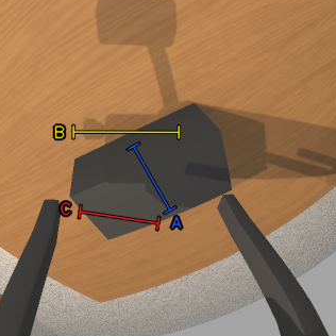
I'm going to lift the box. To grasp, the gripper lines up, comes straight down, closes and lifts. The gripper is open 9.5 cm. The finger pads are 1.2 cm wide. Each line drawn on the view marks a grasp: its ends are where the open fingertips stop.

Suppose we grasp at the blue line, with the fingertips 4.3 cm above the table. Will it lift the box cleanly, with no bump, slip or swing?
Yes.
